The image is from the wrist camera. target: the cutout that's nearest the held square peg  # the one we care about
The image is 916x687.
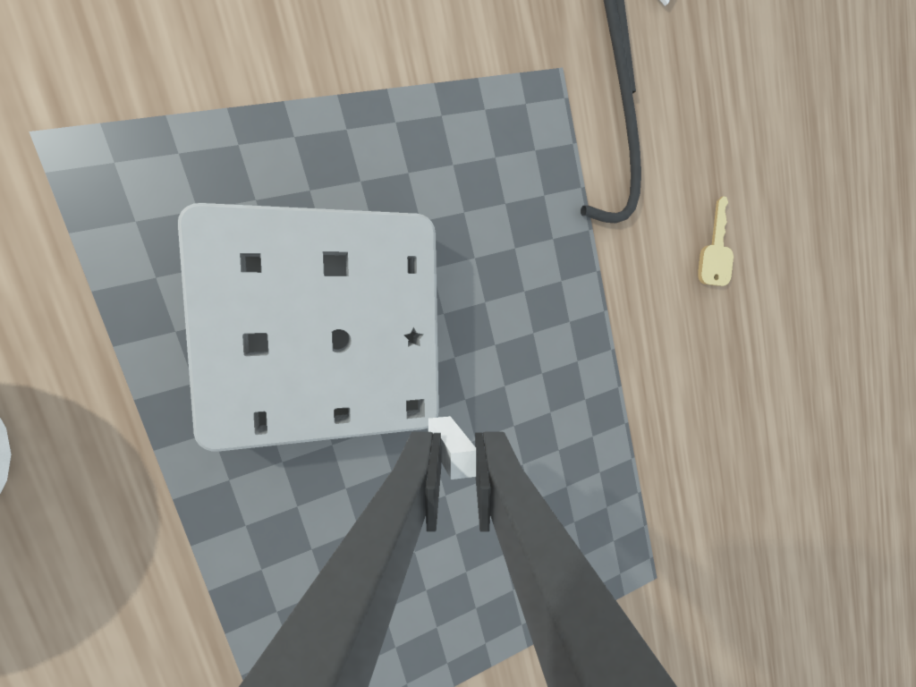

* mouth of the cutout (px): (415, 408)
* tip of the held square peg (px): (439, 428)
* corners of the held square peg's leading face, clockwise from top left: (428, 418), (450, 416), (450, 437), (428, 439)
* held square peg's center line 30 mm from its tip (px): (463, 464)
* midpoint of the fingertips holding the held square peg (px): (457, 449)
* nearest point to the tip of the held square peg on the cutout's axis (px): (440, 435)
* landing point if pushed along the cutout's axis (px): (414, 403)
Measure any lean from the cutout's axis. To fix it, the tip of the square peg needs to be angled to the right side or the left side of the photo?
It needs to be angled to the left side.
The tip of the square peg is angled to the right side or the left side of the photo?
It is angled to the right side.
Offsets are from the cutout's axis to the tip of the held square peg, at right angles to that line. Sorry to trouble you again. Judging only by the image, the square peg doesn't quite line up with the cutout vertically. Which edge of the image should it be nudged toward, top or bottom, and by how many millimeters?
Bottom, 3 mm
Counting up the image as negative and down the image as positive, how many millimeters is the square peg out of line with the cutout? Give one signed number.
-3 mm
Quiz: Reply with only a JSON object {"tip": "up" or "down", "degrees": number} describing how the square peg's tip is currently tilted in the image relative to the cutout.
{"tip": "up", "degrees": 3}
